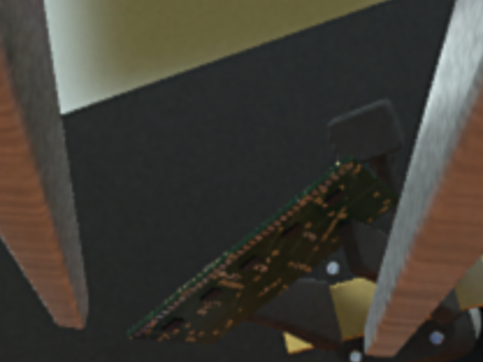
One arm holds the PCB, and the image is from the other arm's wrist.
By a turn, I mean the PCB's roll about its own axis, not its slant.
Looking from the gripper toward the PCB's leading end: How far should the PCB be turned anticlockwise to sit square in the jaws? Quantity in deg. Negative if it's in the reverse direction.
21
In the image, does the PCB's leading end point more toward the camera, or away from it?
toward
